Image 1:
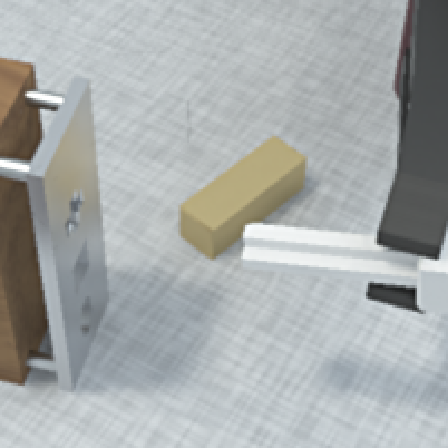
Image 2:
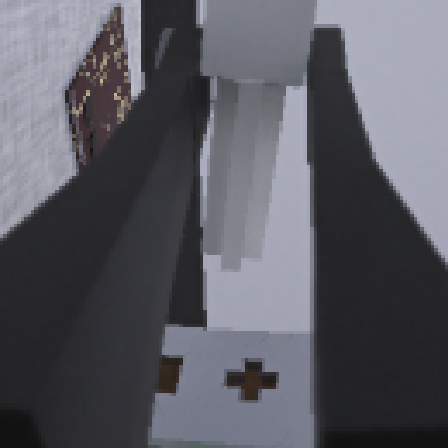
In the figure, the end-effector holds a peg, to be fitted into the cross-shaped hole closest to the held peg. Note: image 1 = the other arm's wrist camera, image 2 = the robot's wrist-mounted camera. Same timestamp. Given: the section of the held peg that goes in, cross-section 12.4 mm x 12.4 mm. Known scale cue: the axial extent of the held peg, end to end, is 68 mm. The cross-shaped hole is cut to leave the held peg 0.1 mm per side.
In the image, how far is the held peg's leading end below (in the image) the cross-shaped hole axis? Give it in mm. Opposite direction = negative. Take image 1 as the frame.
0
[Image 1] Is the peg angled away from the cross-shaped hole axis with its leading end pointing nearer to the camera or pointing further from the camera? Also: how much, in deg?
6° further
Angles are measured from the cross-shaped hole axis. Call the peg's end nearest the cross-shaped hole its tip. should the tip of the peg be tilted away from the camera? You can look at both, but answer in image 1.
no
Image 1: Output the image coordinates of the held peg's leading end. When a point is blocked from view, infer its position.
(247, 245)
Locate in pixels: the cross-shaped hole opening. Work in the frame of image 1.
(74, 212)
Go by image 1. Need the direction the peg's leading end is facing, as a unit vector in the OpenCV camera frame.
[-0.97, -0.09, 0.22]
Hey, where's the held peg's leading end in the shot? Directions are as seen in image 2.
(232, 250)
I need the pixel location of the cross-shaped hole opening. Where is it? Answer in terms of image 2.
(251, 380)
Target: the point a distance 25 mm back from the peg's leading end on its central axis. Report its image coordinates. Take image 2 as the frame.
(242, 157)
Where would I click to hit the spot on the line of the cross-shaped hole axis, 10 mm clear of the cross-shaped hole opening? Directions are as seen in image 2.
(249, 356)
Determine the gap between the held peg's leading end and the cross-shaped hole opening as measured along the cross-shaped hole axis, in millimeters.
48
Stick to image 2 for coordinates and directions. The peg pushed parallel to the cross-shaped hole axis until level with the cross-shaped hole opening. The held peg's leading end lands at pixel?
(244, 385)
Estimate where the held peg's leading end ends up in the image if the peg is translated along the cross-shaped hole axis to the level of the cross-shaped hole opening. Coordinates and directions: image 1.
(77, 211)
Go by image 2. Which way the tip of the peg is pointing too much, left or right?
It points too much to the left.
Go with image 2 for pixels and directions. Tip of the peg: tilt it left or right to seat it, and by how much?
Right by 8°
